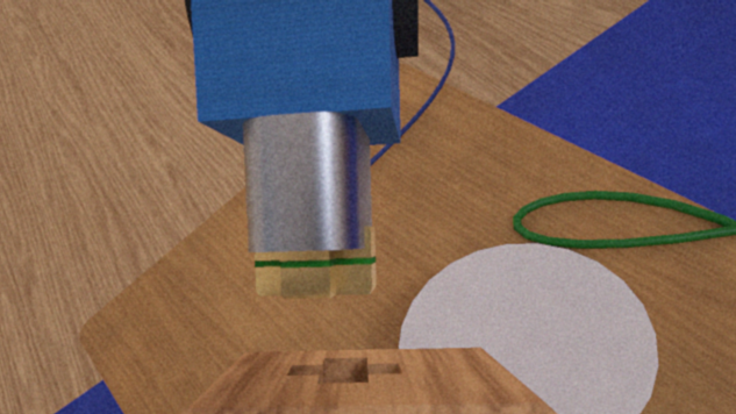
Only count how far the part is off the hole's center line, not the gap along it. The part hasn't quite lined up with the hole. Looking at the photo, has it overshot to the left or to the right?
It has overshot to the left.
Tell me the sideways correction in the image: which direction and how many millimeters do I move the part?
Right, 3.7 mm
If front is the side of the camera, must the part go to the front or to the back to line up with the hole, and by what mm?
To the back, 2.9 mm.
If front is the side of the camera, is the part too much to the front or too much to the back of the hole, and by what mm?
Too much to the front, 2.9 mm.
